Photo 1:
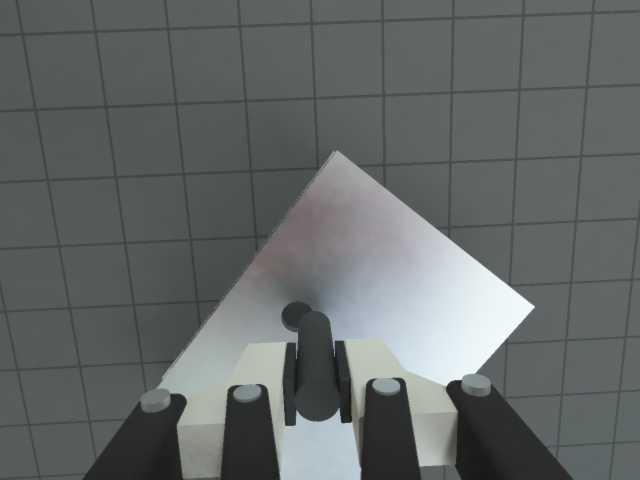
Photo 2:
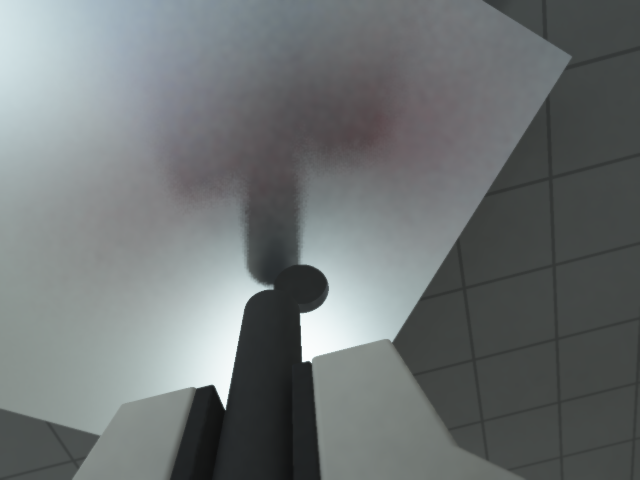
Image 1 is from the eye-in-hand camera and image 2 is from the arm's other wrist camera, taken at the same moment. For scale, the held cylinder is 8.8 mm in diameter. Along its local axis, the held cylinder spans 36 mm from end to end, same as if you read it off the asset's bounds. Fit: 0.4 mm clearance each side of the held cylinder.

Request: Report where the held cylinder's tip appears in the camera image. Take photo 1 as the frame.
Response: (314, 326)

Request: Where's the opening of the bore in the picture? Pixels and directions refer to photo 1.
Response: (297, 317)

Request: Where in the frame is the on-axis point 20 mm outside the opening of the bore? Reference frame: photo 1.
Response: (295, 348)

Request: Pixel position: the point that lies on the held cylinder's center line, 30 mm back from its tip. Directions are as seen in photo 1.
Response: (316, 385)

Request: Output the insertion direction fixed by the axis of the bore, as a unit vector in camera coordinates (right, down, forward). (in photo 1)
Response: [-0.03, -0.20, 0.98]

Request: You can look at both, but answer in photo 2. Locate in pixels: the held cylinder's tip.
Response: (272, 314)

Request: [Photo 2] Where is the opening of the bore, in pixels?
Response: (301, 289)

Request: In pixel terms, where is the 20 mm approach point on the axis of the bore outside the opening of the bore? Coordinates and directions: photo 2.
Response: (305, 365)

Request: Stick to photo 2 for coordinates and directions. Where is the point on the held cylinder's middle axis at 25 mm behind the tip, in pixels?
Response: (263, 446)

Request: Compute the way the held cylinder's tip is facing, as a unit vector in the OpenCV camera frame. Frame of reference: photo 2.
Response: [-0.07, -0.37, 0.93]

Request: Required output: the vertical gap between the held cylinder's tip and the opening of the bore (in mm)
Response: 6.2 mm

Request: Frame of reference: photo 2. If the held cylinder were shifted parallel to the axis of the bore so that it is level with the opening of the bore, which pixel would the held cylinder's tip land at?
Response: (273, 294)

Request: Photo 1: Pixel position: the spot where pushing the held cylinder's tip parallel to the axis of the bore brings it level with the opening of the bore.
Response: (314, 317)

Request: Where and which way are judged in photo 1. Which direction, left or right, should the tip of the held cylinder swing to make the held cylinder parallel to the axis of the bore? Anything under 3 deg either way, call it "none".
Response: none

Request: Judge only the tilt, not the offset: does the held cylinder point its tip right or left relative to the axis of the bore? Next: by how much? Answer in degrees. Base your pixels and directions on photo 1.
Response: 0 deg
